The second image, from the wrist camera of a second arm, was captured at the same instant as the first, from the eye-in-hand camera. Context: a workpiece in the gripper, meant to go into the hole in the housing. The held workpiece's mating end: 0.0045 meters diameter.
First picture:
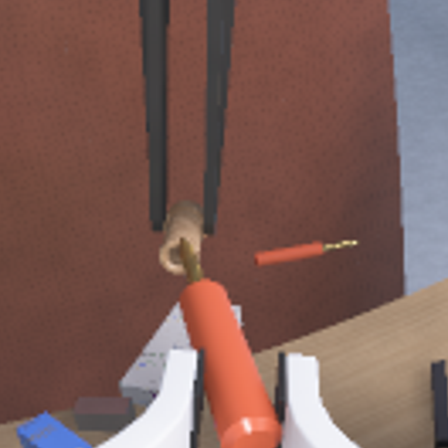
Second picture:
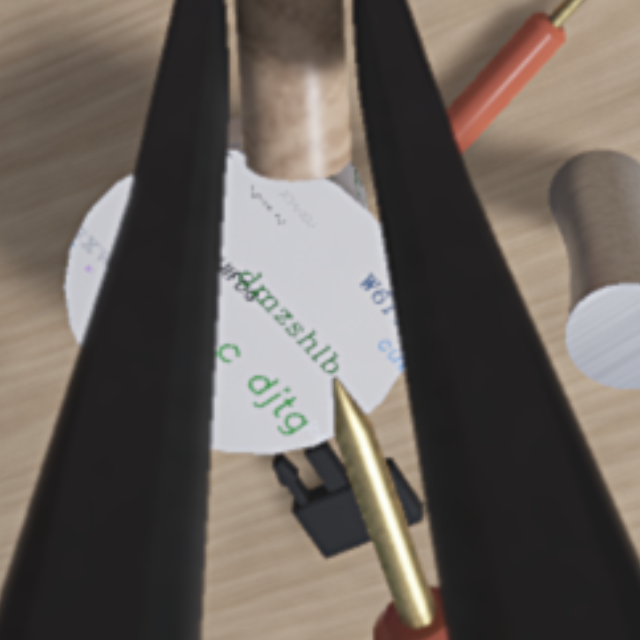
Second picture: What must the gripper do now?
Swing the workpiece's rear end 15° to the left and 2° toward the viewer, pivoting on its tip. Shift the workpiece 3 mm to the left and 17 mm away from the viewer. Then guide it straight in.
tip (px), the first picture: (181, 237)
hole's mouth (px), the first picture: (178, 257)
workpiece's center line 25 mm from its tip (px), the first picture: (195, 279)
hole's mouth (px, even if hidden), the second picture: (297, 161)
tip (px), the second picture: (335, 378)
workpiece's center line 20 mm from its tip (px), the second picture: (385, 520)
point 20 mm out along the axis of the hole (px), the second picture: (305, 311)
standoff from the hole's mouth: 19 mm
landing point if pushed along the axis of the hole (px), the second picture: (327, 220)
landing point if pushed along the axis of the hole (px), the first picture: (187, 212)
